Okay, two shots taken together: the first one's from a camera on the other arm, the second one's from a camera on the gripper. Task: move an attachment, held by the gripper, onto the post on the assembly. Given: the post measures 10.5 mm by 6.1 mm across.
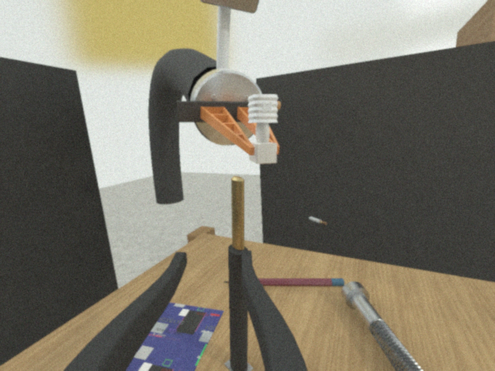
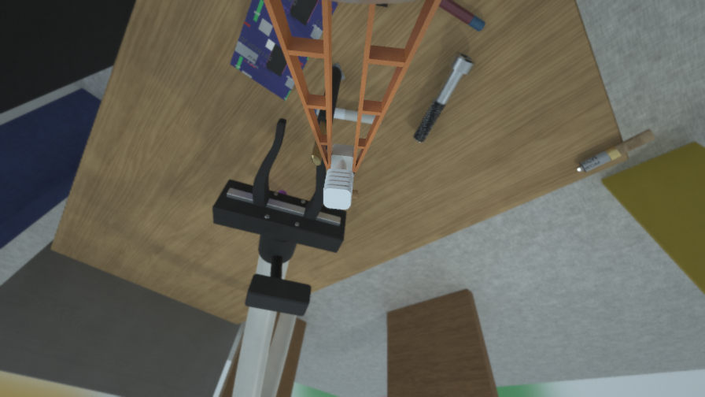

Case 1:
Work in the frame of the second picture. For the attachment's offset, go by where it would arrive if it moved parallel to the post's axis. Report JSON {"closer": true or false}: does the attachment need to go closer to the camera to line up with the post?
{"closer": false}
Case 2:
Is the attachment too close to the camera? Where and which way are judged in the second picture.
Yes.
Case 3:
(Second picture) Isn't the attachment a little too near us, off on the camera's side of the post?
Yes
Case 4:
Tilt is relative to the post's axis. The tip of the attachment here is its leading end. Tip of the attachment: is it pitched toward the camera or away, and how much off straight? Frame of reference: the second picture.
Away, 3°
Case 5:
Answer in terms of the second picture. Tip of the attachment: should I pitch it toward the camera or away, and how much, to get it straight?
Toward, 3°
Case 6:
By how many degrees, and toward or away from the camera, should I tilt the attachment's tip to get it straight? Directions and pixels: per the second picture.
3 degrees, toward the camera.
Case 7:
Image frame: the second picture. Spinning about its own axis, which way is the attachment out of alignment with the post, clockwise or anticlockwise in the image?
It's out clockwise.
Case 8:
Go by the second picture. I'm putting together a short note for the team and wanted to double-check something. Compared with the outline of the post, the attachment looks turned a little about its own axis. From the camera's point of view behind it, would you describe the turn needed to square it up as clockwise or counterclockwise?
Counterclockwise
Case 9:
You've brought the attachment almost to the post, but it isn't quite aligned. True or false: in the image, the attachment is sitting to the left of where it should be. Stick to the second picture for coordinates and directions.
False
